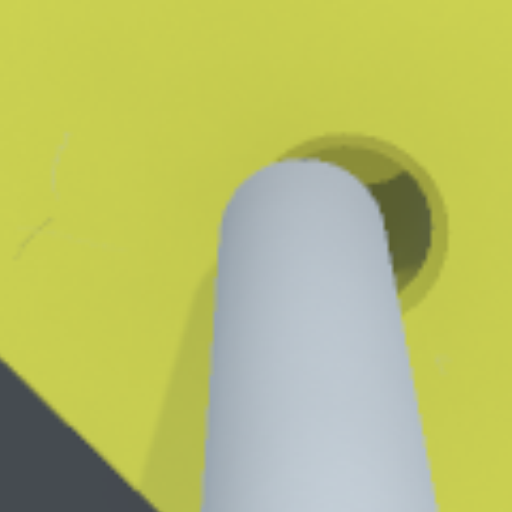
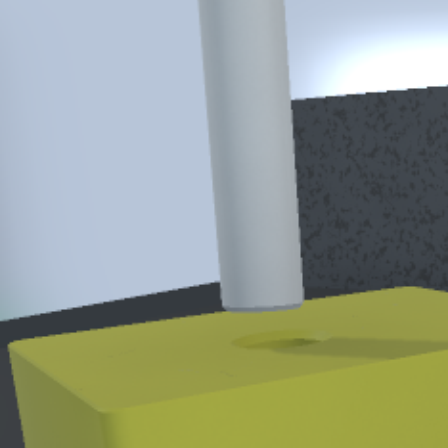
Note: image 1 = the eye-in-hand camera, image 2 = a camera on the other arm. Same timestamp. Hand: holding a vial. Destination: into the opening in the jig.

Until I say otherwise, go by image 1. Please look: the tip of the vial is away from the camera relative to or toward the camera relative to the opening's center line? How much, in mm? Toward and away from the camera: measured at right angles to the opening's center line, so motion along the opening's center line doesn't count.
toward, 1.0 mm
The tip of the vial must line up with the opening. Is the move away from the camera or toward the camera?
away
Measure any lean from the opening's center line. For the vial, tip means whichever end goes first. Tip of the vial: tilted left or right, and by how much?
Left by 4°
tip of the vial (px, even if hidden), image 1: (302, 236)
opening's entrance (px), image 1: (347, 233)
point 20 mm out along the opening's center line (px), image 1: (339, 299)
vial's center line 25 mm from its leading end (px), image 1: (307, 326)
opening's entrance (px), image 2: (281, 338)
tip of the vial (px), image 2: (263, 308)
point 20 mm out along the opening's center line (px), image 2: (271, 235)
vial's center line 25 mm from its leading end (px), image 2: (254, 174)
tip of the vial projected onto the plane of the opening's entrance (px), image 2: (267, 342)
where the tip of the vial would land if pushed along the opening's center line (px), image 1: (306, 216)
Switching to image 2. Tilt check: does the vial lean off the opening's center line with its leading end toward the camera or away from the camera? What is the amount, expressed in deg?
toward, 4 degrees
